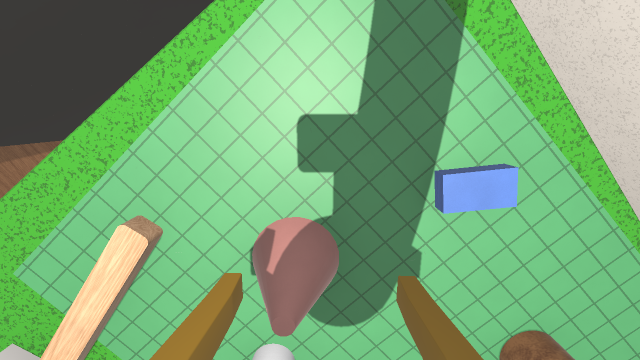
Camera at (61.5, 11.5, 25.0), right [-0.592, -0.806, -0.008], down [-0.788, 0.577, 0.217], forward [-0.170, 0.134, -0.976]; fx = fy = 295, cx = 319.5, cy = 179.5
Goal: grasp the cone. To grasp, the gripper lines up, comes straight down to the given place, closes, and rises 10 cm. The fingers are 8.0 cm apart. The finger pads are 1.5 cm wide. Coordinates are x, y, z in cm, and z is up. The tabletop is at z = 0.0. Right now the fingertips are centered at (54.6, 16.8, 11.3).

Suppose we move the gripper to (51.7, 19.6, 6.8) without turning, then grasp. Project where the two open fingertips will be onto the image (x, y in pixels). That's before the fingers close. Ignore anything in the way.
(254, 300) and (369, 302)

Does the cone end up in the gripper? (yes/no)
yes
